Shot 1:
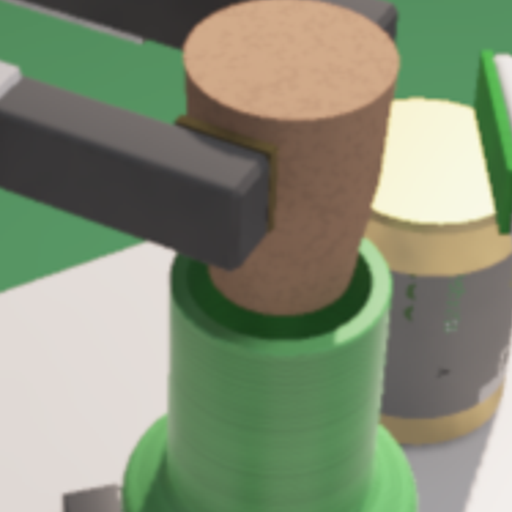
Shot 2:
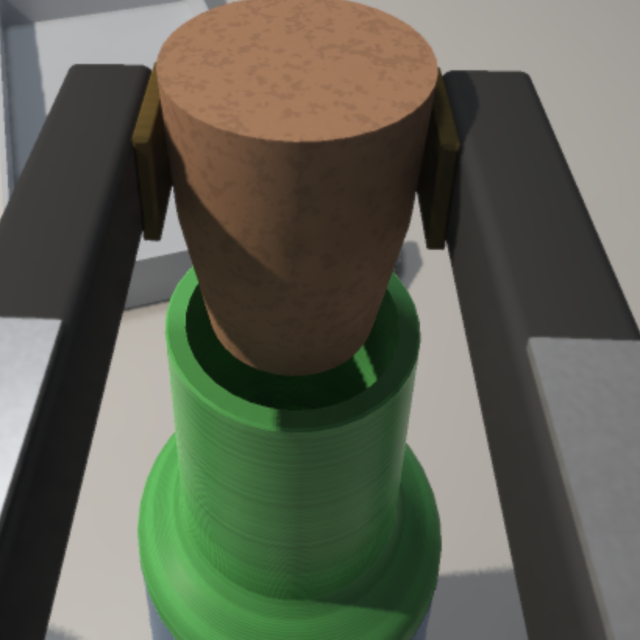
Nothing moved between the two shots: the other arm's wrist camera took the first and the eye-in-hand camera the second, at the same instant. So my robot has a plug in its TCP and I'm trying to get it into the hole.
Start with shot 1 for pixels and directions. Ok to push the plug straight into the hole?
Yes. It's lined up and straight, so push it straight in.
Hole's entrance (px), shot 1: [279, 276]
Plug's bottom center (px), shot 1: [280, 266]
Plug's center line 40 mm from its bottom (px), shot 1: [290, 76]
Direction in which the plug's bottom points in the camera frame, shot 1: [-0.01, 0.81, 0.58]
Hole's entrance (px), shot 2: [291, 316]
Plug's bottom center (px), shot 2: [291, 307]
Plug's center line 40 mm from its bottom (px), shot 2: [295, 84]
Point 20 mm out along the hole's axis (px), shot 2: [293, 218]
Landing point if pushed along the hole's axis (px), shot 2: [291, 317]
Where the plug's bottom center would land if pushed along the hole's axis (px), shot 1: [279, 276]
